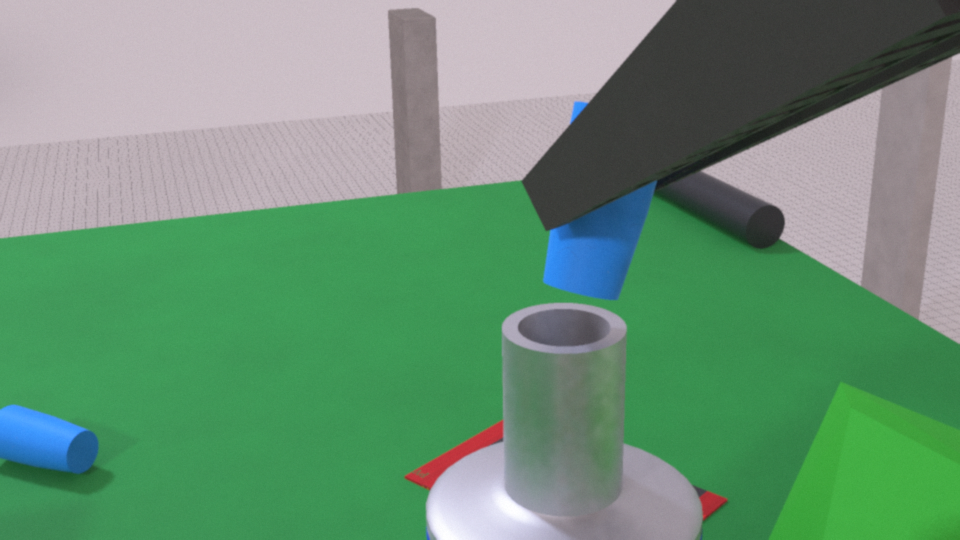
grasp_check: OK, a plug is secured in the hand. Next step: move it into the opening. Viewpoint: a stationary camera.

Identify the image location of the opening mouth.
(564, 327)

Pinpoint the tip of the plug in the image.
(580, 290)

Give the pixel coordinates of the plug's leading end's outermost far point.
(578, 285)

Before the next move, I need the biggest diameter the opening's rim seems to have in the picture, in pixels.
93

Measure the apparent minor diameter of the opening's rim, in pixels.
38

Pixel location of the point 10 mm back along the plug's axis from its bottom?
(593, 236)

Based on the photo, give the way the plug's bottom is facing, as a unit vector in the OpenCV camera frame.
[-0.22, 0.97, 0.11]

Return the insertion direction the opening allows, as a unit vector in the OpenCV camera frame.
[0.02, 0.93, 0.36]

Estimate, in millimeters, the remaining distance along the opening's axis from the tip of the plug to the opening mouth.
8.6 mm

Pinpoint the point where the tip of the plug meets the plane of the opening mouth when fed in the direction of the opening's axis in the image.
(580, 333)

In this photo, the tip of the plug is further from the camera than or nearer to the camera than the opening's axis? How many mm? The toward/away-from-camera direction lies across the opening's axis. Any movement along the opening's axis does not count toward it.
2.7 mm nearer

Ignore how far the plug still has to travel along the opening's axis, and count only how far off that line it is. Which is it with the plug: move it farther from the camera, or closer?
Move it farther from the camera, 2.7 mm.

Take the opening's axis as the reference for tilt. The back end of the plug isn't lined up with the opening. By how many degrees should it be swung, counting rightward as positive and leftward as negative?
-12.9°

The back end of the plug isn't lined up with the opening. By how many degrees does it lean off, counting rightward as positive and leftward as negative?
+12.9°

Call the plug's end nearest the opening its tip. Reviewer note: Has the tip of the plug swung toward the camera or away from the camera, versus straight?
The tip has swung 15.7° toward the camera.

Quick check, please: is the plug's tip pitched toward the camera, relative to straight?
Yes

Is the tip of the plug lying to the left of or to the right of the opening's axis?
right

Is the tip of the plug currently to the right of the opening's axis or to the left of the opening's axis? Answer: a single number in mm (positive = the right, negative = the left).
3.0
